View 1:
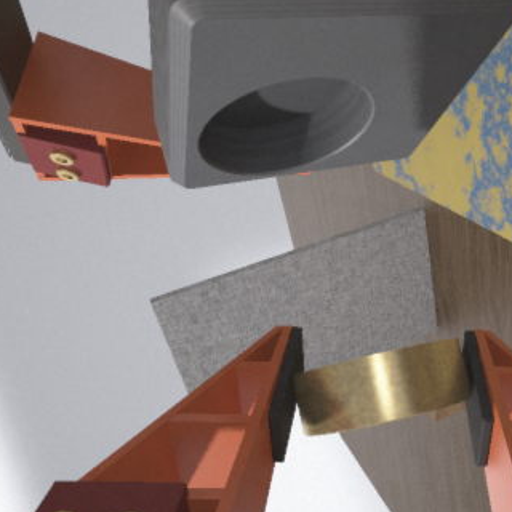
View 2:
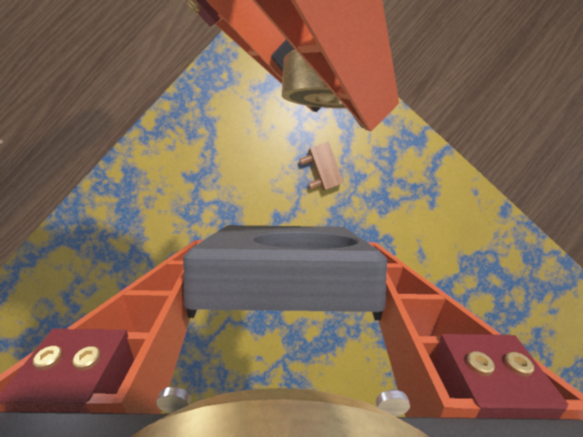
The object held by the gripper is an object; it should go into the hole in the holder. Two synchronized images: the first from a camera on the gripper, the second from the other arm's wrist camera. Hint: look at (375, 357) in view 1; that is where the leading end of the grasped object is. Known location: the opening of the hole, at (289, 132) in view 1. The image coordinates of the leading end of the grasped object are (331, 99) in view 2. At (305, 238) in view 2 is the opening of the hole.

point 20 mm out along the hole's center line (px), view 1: (319, 226)
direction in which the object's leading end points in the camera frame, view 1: [-0.22, -0.96, 0.15]
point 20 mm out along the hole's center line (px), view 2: (306, 177)
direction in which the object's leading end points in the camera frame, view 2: [-0.07, 0.98, 0.17]
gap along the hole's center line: 46.2 mm
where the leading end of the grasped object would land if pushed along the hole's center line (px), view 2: (327, 236)
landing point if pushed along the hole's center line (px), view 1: (309, 150)
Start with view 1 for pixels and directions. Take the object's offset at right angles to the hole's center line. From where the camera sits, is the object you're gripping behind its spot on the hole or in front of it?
Behind
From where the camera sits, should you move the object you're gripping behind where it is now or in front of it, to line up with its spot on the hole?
In front
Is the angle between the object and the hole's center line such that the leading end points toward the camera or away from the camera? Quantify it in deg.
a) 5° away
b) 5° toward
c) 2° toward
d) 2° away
c
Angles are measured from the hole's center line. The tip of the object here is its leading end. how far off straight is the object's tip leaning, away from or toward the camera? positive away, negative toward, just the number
-2°
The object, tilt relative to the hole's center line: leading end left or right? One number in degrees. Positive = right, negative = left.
+5
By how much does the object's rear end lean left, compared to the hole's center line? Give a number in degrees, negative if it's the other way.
+5
